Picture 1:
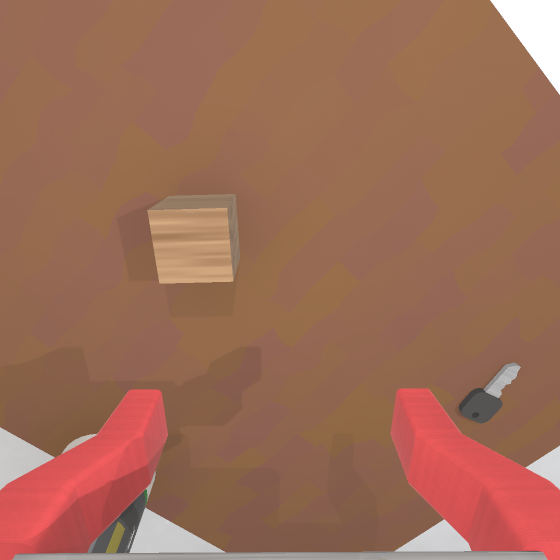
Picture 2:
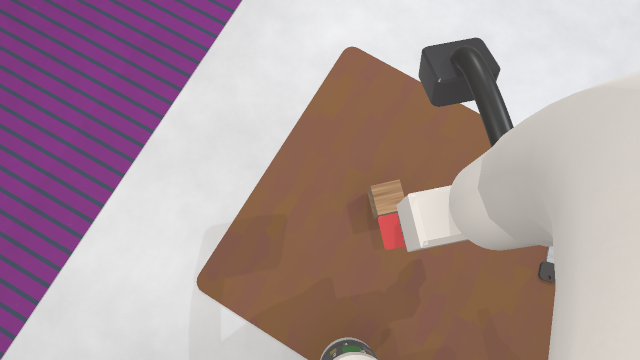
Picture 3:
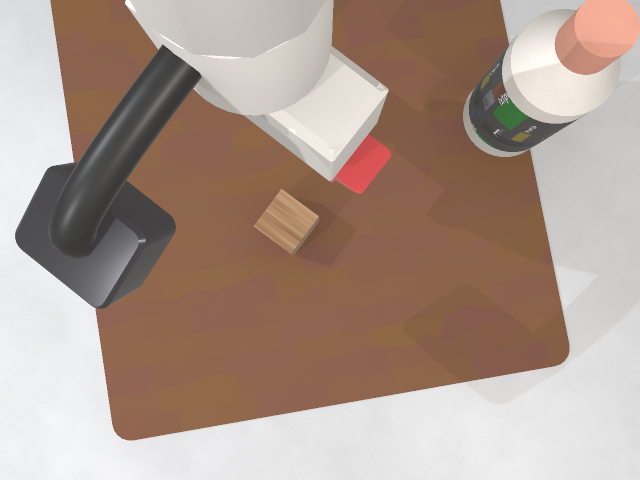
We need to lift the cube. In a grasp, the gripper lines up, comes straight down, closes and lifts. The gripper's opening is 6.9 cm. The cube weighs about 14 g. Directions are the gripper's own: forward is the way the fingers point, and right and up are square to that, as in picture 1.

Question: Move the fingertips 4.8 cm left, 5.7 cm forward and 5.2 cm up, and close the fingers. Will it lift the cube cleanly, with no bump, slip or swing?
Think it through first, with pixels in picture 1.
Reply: Open fingertips: (66, 205) and (244, 204)
Their height above the table: 1.7 cm
Way in: clear.
The fingers overlap it by 1.2 cm from their tips.
Width at the pads: 2.9 cm
Once gripped, the pads press on it about 5° from head-on.
Weight: about 14 g
Center of mass: (199, 236), 1.1 cm horizontally from the middle of where it's gripped
The pads can hold that.
Answer: Yes.
